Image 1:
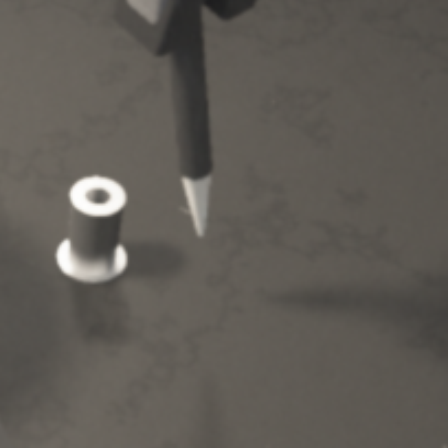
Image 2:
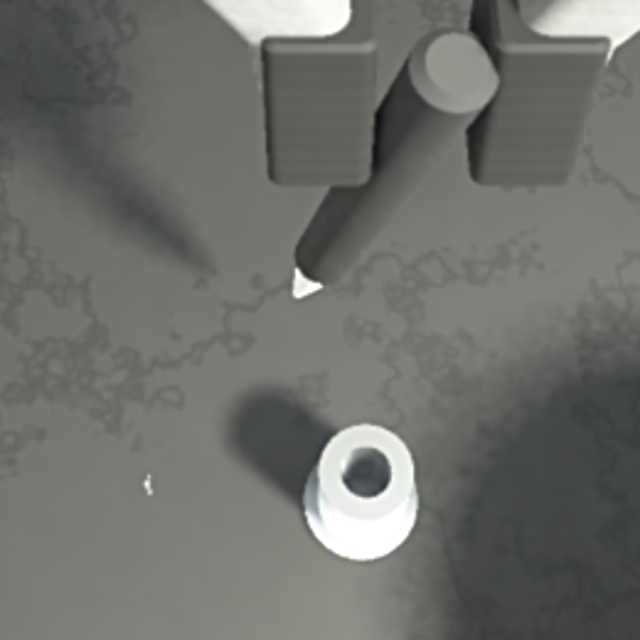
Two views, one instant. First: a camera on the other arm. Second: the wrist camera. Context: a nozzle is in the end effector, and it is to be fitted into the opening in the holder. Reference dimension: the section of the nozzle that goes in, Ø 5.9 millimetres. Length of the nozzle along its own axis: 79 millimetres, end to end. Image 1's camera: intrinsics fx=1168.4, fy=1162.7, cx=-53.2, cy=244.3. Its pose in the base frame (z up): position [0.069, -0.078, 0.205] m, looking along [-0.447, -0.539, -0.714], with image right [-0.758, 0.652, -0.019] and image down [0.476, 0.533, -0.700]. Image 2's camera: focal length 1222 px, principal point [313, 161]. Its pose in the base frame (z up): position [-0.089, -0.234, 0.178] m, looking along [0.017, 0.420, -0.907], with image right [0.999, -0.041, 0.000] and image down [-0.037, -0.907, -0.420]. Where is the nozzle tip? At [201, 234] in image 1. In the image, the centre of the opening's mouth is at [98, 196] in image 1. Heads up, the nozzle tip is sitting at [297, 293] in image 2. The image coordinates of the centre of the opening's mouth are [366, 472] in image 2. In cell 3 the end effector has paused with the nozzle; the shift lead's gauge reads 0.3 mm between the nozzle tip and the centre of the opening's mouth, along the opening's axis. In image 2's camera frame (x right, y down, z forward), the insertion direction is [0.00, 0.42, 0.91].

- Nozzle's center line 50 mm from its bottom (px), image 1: [186, 56]
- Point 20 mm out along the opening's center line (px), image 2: [373, 438]
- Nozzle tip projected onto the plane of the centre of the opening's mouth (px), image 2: [297, 293]
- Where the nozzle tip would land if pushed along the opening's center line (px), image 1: [201, 235]
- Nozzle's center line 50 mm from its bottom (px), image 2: [376, 181]
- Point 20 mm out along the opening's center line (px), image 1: [104, 128]
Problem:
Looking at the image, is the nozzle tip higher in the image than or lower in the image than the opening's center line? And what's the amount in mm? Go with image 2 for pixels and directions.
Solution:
Higher, 24 mm
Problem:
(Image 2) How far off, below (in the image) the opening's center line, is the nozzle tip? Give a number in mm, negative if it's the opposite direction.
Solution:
-24
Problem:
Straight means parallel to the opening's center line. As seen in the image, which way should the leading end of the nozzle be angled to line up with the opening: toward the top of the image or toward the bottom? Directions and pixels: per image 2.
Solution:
bottom
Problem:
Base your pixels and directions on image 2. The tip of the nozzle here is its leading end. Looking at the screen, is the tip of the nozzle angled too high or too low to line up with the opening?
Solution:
Too high
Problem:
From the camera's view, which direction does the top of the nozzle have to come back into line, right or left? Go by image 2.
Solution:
Left
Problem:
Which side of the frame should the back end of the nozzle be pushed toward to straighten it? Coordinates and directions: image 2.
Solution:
Left
